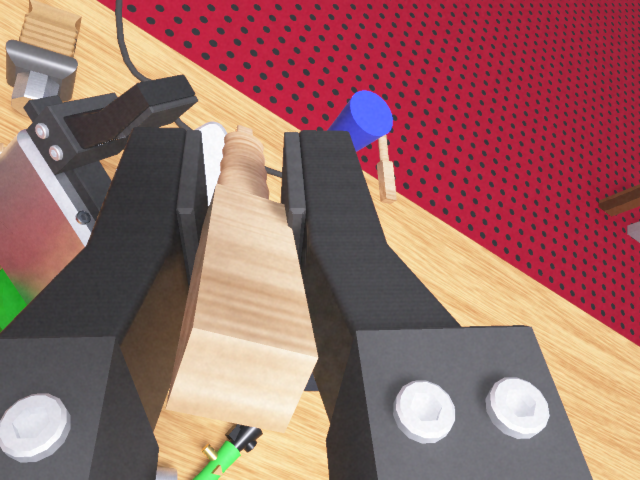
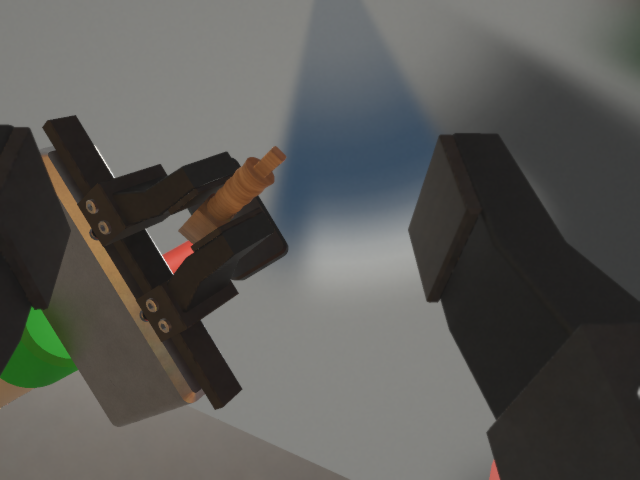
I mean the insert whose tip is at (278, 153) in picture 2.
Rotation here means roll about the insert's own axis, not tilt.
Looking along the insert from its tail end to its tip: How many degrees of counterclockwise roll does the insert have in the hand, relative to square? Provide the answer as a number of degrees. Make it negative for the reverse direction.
-18.3
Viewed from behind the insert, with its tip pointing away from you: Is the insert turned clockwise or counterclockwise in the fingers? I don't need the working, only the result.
clockwise
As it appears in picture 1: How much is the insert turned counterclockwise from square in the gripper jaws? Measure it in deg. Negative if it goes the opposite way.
-18.3
